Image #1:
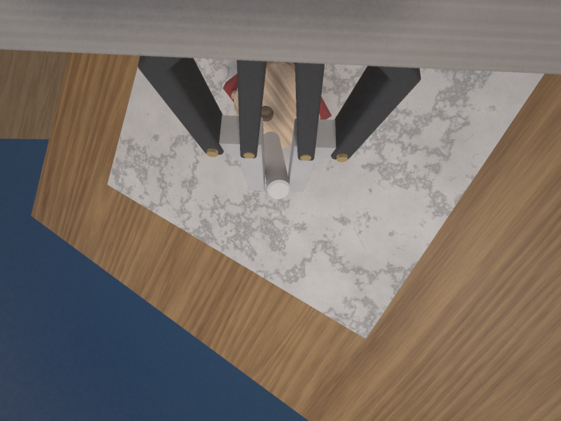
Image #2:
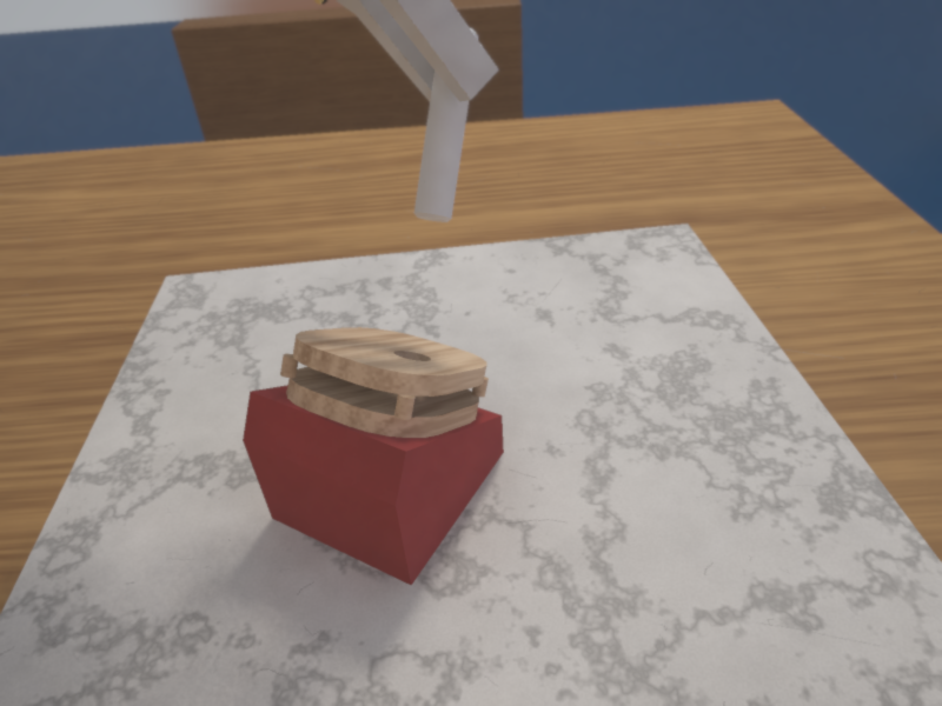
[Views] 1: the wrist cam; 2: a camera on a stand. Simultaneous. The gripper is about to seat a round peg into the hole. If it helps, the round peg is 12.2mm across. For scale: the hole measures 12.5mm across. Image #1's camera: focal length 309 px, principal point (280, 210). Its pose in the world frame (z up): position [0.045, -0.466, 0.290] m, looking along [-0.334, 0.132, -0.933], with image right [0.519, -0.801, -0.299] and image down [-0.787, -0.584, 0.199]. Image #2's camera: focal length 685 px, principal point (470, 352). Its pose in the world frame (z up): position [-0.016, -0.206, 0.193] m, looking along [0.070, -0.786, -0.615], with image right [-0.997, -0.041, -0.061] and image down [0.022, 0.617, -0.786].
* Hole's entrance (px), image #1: (265, 113)
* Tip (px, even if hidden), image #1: (270, 139)
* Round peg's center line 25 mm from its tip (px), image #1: (273, 158)
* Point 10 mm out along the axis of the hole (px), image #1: (265, 118)
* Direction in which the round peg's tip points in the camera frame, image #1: [-0.10, -0.62, 0.78]
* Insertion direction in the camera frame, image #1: [0.01, -0.62, 0.78]
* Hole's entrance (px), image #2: (412, 355)
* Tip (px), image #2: (432, 219)
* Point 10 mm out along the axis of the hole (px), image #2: (418, 326)
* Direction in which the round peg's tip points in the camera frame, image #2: [-0.15, 0.98, 0.09]
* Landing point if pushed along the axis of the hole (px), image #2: (406, 351)
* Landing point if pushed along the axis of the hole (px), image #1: (272, 114)
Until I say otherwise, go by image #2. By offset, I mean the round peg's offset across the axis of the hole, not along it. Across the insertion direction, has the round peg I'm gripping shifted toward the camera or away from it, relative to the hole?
It has shifted away from the camera.
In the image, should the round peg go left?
No
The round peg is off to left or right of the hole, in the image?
Left
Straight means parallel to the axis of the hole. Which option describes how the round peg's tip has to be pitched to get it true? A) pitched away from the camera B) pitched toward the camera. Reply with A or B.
A
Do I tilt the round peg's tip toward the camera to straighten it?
No.
